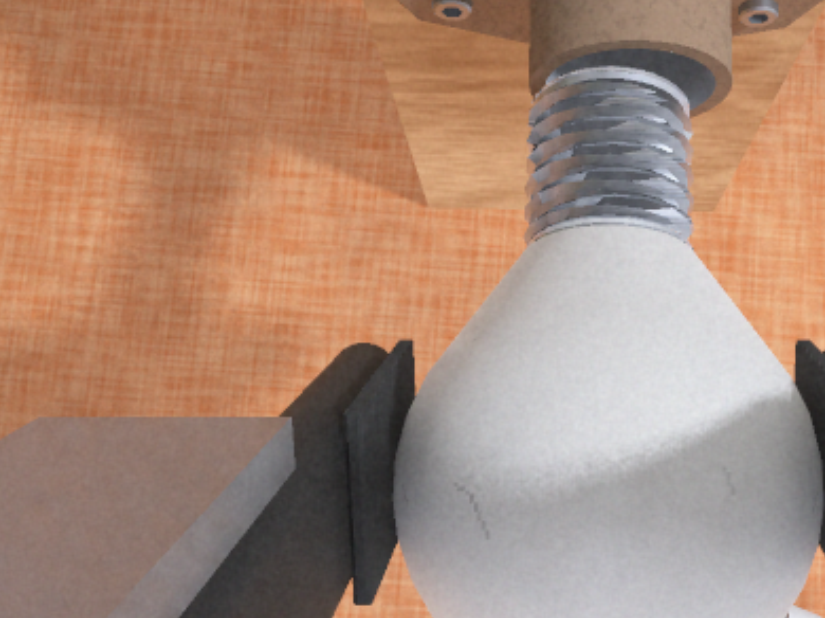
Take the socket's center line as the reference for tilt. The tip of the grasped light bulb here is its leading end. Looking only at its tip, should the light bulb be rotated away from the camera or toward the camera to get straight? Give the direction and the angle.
Toward the camera, 8°

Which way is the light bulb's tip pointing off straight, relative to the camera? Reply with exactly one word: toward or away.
away

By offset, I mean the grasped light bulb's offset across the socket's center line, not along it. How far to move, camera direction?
1.4 mm away from the camera.

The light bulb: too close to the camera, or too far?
Too close

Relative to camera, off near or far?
Near

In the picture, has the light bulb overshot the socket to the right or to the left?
It has overshot to the left.
